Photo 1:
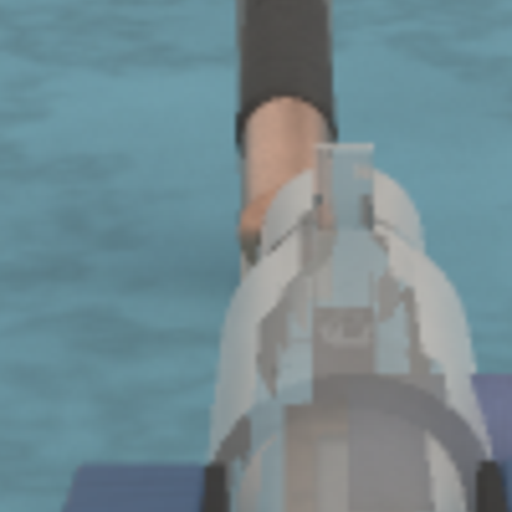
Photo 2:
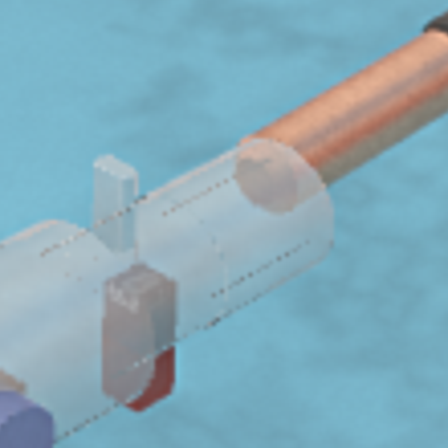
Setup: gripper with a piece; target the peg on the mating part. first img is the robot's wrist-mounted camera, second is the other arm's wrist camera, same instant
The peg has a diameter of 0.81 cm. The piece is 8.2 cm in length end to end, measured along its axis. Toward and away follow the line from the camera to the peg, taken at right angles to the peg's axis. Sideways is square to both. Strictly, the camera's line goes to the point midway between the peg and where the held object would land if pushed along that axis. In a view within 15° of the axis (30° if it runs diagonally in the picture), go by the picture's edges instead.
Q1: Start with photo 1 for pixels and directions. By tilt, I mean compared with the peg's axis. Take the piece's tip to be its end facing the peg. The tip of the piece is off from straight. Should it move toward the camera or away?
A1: toward

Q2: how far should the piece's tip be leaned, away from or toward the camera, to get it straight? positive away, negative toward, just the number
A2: -2°

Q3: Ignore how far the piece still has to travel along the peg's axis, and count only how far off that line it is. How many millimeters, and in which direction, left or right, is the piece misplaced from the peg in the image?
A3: 4.4 mm, right
